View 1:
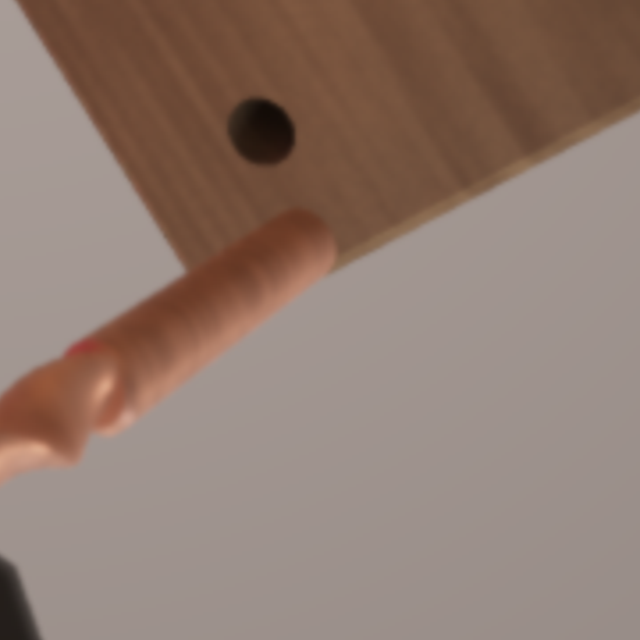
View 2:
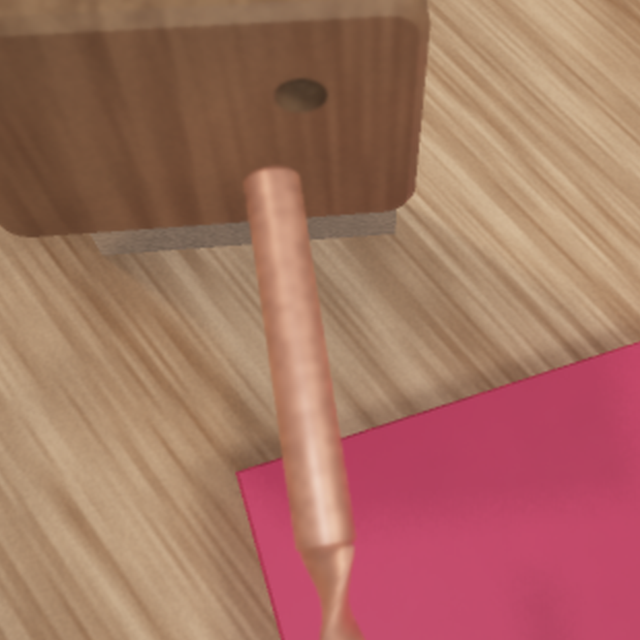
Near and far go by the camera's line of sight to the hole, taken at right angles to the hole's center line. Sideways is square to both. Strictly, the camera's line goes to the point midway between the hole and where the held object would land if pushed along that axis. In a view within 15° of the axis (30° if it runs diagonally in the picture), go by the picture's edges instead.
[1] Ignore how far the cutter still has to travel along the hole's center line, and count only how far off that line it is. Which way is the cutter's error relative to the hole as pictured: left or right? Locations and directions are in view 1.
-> Right

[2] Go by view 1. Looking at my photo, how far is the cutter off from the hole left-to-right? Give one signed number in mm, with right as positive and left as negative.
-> +6.6 mm

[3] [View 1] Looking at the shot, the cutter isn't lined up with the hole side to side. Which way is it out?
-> Right

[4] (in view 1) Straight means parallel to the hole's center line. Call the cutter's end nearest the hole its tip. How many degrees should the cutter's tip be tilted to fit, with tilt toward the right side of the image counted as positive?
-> -12°

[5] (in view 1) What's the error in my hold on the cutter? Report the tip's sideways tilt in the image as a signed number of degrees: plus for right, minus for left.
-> 12°

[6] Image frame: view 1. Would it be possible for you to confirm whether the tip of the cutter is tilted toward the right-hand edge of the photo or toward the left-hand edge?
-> It is tilted toward the right-hand edge.
